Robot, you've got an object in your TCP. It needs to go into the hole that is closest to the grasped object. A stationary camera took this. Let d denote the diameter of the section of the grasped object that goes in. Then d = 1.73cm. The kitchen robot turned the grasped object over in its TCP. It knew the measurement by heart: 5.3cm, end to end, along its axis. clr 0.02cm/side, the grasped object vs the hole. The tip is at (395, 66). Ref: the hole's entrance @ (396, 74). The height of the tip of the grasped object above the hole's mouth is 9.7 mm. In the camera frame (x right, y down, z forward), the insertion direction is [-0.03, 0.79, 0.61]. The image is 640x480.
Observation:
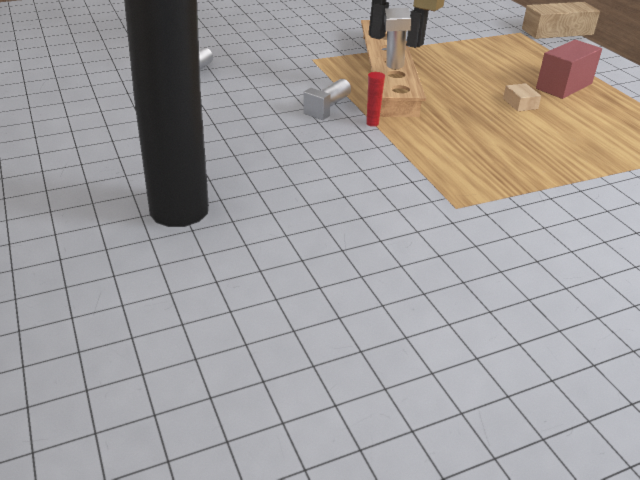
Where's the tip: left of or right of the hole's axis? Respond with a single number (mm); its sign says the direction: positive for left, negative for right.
+1.9

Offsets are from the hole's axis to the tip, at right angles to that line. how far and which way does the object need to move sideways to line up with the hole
1.9 mm right

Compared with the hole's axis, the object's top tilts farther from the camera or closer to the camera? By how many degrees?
Closer, 6 degrees

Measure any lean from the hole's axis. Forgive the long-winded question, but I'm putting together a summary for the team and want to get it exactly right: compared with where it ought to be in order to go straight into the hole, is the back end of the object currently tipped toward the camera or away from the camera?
Toward

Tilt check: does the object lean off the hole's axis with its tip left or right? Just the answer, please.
Right

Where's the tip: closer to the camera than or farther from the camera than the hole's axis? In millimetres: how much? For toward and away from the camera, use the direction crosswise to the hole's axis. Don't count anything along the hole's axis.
Hard to tell from this view: probably between 11.0 mm closer and 0.0 mm. A closer look or another angle would help.
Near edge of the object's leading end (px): (394, 69)
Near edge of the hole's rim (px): (395, 78)
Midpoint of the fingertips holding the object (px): (395, 41)
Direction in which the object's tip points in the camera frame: [0.04, 0.73, 0.68]
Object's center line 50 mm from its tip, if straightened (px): (400, 13)
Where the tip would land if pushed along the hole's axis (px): (394, 75)
